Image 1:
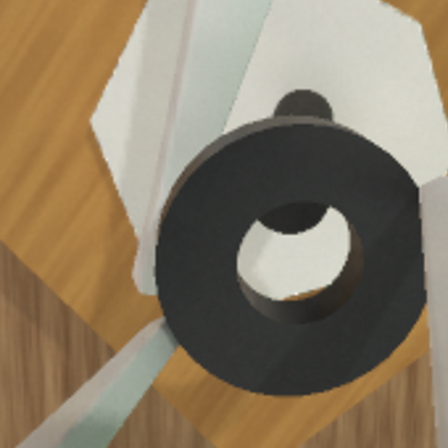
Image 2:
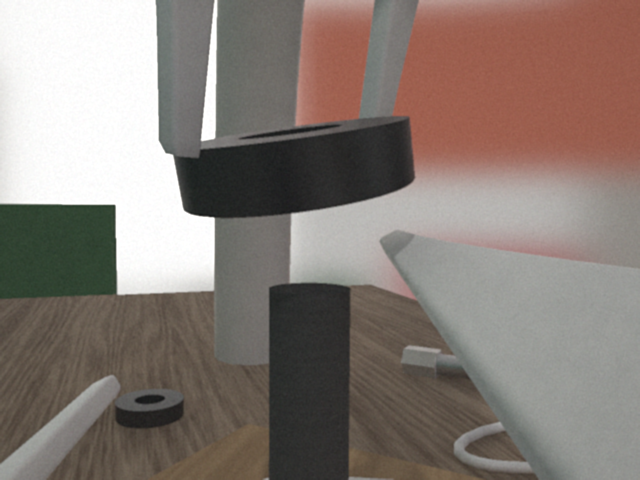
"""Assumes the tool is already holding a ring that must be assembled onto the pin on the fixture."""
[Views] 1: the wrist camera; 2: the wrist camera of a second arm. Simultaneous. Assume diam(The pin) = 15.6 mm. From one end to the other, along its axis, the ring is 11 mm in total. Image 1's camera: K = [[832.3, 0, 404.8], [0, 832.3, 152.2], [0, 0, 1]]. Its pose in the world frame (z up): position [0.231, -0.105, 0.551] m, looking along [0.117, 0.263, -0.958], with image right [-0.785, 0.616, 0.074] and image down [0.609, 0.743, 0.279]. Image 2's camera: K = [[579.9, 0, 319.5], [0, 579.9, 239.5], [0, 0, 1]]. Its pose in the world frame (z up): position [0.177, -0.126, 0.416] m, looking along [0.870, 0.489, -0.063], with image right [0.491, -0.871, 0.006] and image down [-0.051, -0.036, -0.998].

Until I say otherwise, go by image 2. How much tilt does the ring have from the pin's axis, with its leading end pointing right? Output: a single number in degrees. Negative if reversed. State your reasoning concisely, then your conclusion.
Leading end at (299, 191)
10 mm back along its center line: (291, 138)
If it were straight, that would be at (299, 138)
The difference has a component of 7.3 px left
At about 5.3 px/mm, that's 7.3 / 5.3 = 1.4 mm
Its back end leans asin(1.4 / 10) = 8° that way, so its leading end points right
Answer: +8

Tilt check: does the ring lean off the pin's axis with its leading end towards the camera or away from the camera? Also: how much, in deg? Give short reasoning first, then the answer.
If it were straight, the ring would be seen about 91° from end-on
It's seen about 81° from end-on
Its back end leans 91 - 81 = 10° towards the camera, so its leading end points away from the camera
Answer: away, 10°

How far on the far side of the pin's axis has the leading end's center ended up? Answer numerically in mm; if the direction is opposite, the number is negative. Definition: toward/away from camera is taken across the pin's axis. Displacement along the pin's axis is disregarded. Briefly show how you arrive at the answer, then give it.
Image 2: leading end at (299, 191), pin at (309, 288)
Image 1: leading end at (292, 244), pin at (289, 196)
Let g be the gap along the axis, d the offset away from image 2's camera, and s the offset to the right in image 2
s ≈ -2.1 mm
In image 2 it looks 18.4 mm out along the axis: 0.99 g + 0.15 d = 18.4
In image 1 it looks 7.9 mm out along the axis: 0.33 g + 0.93 d - 0.15 s = 7.9
Solving: g = 18.3 mm, d = 1.6 mm
Answer: +1.6

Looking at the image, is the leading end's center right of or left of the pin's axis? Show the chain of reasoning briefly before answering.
Leading end at (299, 191), pin at (309, 288)
Gap along the axis ≈ 18.4 mm
Pushed straight on, it lands at (298, 286)
Its miss has a component of 11.1 px left
Scale that way ≈ 5.21 px/mm
Offset = 11.1 / 5.21 = 2.1 mm
Answer: left
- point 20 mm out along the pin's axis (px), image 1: (282, 235)
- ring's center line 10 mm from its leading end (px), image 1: (300, 261)
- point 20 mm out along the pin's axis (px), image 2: (310, 182)
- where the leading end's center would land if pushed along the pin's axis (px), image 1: (297, 207)
